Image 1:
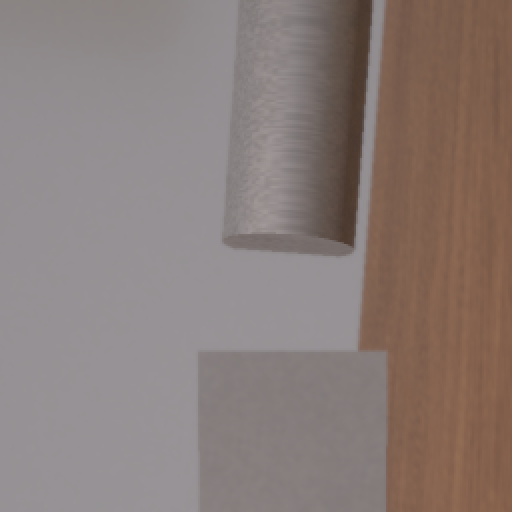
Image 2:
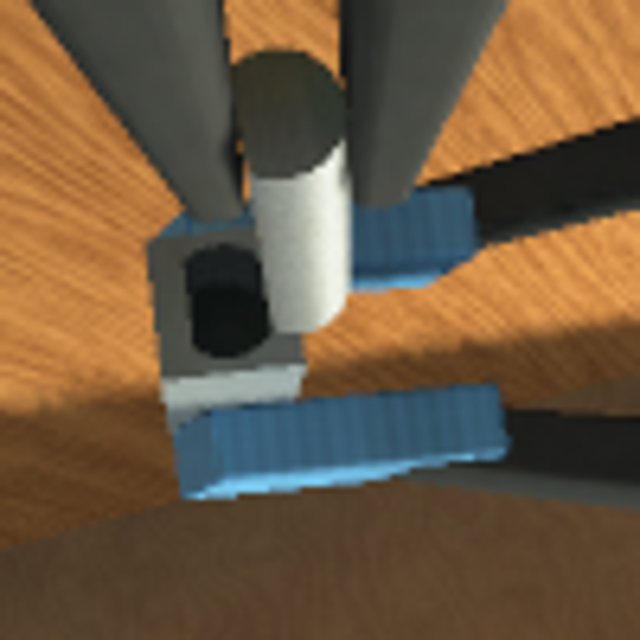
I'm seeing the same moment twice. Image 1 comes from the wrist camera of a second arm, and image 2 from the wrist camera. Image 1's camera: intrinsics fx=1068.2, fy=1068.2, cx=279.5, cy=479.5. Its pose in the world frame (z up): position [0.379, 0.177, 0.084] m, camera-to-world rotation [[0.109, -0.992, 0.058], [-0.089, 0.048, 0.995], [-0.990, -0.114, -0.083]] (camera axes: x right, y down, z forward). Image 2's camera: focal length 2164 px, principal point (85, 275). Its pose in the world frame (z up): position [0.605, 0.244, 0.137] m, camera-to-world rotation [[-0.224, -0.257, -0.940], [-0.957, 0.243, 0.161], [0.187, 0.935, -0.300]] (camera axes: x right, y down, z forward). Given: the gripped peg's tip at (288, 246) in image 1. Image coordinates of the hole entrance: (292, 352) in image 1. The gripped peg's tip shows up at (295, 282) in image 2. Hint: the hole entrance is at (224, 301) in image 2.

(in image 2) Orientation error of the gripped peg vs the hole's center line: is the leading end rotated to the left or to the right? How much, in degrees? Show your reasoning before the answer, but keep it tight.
Leading end at (295, 282)
50 mm back along its center line: (278, 126)
If it were straight, that would be at (321, 168)
The difference has a component of 41.6 px to the left
At about 13.37 px/mm, that's 41.6 / 13.37 = 3.1 mm
Its rear end leans asin(3.1 / 50) = 4° that way, so its leading end points to the right
Answer: 4° right

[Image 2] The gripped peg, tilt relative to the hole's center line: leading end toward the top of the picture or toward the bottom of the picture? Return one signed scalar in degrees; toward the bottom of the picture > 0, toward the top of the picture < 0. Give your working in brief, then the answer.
Leading end at (295, 282)
50 mm back along its center line: (278, 126)
If it were straight, that would be at (321, 168)
The difference has a component of 43.3 px toward the top of the picture
At about 12.98 px/mm, that's 43.3 / 12.98 = 3.3 mm
Its rear end leans asin(3.3 / 50) = 4° that way, so its leading end points toward the bottom of the picture
Answer: 4
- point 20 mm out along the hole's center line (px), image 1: (292, 109)
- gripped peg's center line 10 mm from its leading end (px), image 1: (297, 115)
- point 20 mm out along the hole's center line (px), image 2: (225, 266)
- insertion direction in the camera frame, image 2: [0.06, 0.17, 0.98]
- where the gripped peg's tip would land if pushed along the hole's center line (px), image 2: (292, 296)
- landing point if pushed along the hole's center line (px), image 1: (288, 351)

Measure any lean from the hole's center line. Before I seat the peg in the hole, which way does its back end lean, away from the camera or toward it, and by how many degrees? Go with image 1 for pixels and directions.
Away from the camera, by 3 degrees.
